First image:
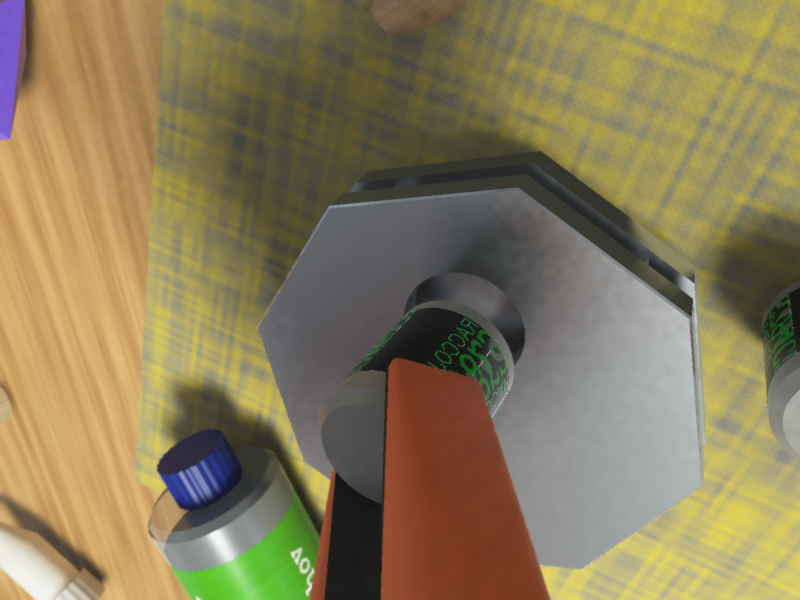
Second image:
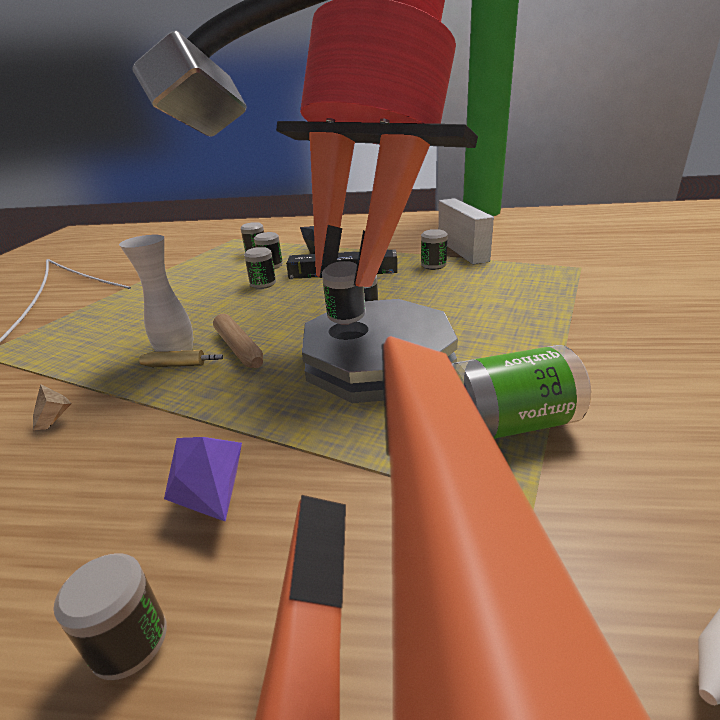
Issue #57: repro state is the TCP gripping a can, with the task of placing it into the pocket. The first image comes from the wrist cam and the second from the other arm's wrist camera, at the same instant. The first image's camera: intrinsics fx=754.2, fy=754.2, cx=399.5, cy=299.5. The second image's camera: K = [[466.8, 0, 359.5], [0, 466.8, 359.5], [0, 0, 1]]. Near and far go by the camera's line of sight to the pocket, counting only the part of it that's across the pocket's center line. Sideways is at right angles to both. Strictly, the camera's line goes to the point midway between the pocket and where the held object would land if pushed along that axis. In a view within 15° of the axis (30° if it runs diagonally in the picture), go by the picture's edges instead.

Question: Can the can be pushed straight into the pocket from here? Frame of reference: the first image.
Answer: No. Tilt the can's tail end 6.3° to the right and 3.8° nearer to the camera, pivoting on its leading end. Move the can 1.3 mm to the left and 1.5 mm further from the camera. Then guide it straight in.
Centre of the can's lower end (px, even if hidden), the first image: (458, 351)
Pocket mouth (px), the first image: (462, 329)
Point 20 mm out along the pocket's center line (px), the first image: (430, 386)
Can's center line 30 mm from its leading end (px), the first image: (379, 450)
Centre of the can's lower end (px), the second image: (346, 315)
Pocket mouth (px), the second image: (348, 330)
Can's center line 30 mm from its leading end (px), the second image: (342, 271)
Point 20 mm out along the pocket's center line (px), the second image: (345, 300)
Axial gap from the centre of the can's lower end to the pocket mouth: 9.1 mm
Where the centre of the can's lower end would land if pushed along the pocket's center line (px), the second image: (347, 328)
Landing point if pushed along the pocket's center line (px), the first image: (471, 326)
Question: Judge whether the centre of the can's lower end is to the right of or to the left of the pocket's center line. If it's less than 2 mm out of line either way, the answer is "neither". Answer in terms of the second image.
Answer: neither
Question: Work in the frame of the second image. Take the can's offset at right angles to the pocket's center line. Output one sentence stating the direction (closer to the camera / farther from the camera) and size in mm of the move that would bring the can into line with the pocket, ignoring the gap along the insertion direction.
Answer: Move it 1.9 mm closer to the camera.
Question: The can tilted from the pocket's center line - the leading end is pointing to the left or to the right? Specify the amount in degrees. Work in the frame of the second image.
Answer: Right, 0.6°
